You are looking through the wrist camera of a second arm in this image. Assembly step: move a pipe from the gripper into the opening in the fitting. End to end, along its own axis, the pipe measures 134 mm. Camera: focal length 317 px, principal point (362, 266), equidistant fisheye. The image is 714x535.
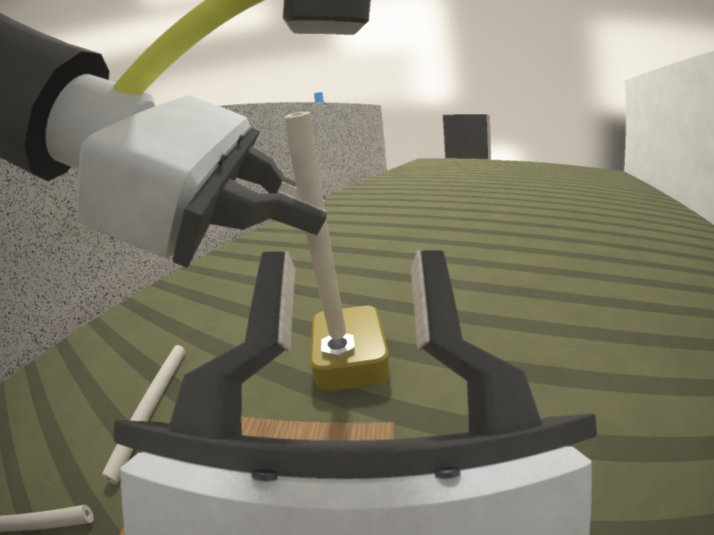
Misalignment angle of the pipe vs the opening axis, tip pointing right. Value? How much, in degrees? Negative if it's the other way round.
+1
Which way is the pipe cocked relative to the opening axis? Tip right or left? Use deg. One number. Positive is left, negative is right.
-1
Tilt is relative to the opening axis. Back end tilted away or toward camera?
toward
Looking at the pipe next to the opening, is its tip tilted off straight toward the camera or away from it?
Its tip is tilted off away from the camera.
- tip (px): (337, 332)
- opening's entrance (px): (337, 343)
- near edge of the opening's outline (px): (338, 349)
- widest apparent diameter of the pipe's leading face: 17 px
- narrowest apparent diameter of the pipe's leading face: 13 px
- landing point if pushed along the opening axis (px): (339, 342)
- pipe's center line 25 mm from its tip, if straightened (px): (331, 299)
